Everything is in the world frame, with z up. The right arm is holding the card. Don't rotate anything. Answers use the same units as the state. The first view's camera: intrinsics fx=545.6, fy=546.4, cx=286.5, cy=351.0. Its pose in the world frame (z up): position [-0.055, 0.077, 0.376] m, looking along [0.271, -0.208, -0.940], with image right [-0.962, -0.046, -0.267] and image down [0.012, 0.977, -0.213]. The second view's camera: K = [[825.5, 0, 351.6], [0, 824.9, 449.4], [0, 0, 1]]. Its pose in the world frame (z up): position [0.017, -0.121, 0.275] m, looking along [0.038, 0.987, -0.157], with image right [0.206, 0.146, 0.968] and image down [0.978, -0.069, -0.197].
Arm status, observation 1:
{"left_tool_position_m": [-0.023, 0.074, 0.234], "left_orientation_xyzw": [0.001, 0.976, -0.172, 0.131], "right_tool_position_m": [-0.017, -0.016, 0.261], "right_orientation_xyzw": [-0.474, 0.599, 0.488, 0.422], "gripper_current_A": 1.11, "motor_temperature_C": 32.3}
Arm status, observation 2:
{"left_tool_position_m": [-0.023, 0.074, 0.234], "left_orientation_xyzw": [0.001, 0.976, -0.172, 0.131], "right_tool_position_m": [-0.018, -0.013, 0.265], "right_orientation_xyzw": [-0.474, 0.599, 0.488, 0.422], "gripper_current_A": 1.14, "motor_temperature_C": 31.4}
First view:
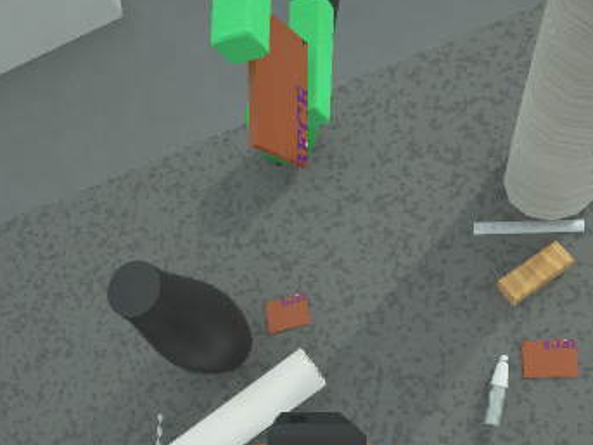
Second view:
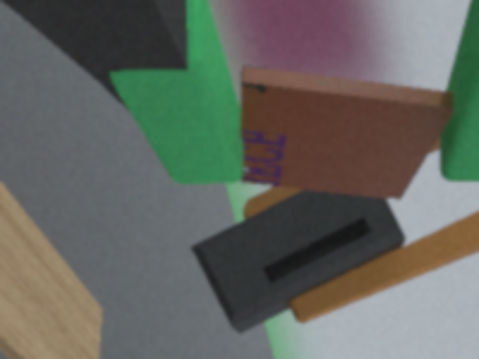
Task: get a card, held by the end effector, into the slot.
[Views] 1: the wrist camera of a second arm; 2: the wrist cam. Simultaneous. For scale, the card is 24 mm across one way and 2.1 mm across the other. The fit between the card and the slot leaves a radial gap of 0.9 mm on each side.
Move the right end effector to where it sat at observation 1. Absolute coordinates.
[-0.017, -0.016, 0.261]
